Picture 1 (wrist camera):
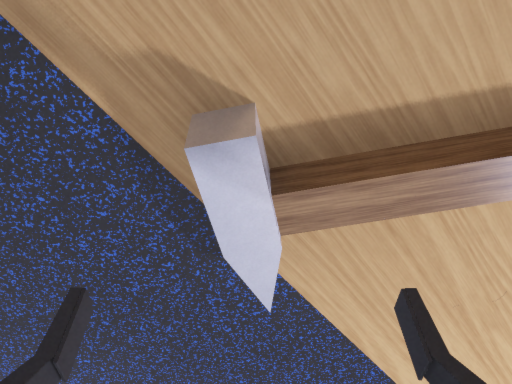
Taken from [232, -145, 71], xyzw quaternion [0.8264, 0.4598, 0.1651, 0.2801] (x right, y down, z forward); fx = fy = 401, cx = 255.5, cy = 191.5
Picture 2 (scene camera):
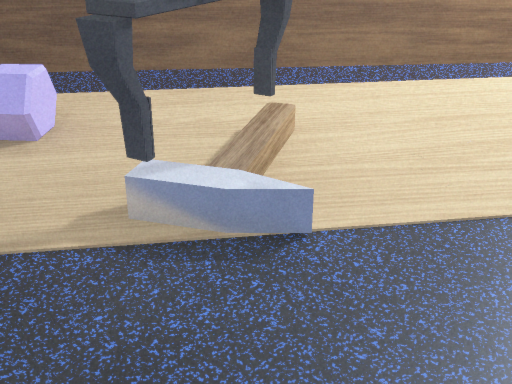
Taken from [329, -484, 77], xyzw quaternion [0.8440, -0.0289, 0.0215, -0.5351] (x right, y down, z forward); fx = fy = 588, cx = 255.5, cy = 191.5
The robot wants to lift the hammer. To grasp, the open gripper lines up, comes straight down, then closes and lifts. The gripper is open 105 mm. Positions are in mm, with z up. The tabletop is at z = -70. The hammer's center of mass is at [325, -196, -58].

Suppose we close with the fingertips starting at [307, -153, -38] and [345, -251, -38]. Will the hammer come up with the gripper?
No
